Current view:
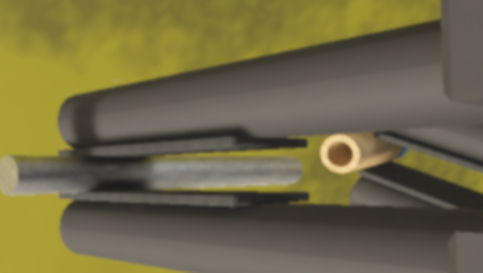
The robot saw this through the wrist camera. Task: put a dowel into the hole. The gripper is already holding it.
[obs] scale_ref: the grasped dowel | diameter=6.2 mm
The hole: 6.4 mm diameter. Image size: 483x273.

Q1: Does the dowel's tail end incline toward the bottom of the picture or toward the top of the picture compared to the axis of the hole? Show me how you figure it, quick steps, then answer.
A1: Tip at (289, 170)
50 mm back along its center line: (119, 173)
If it were straight, that would be at (122, 209)
The difference has a component of 36.2 px toward the top of the picture
At about 5.71 px/mm, that's 36.2 / 5.71 = 6.3 mm
Its tail end leans asin(6.3 / 50) = 7° that way, so its tip points toward the bottom of the picture
Answer: Up
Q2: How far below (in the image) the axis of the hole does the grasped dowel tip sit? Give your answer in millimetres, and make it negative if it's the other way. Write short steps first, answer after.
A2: Tip at (289, 170), hole at (339, 154)
Gap along the axis ≈ 19.2 mm
Pushed straight in, it lands at (336, 159)
Its miss has a component of 4.1 px toward the bottom of the picture
Scale that way ≈ 4.22 px/mm
Offset = 4.1 / 4.22 = 1.0 mm
Answer: +1.0
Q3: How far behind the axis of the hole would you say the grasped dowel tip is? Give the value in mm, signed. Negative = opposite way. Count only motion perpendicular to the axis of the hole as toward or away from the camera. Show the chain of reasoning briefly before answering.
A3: Tip at (289, 170), hole at (339, 154)
Gap along the axis ≈ 19.2 mm
Pushed straight in, it lands at (336, 159)
Its miss has a component of 4.6 px away from the viewer
Scale that way ≈ 4.15 px/mm
Offset = 4.6 / 4.15 = 1.1 mm
Answer: +1.1
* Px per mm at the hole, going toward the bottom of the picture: 4.2
